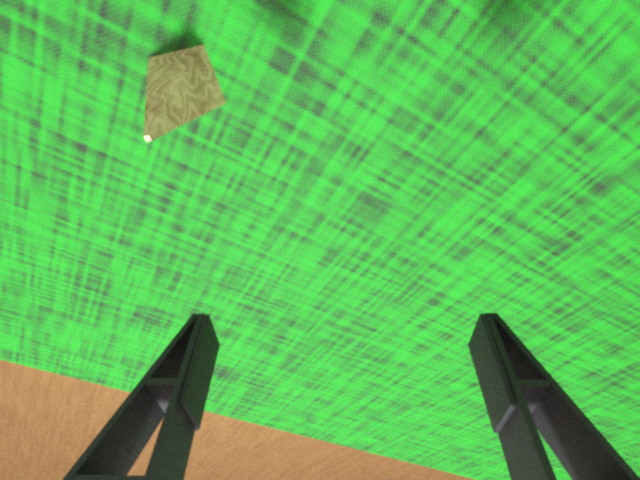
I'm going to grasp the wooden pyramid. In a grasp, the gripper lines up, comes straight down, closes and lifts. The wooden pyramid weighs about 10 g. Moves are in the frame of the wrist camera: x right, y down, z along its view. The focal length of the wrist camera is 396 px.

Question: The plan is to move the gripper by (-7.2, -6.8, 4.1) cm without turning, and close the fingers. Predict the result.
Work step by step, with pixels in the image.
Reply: Open fingertips: (61, 135) and (248, 131)
Their height above the table: 5.1 cm
Way in: clear.
The fingers overlap it by 0.7 cm from their tips.
Width at the pads: 0.5 cm
Once gripped, the pads press on it about 15° from head-on.
Weight: about 10 g
Center of mass: (179, 94), 0.0 cm horizontally from the middle of where it's gripped
The pads can hold that.
Answer: It's held firmly, and lifts cleanly.
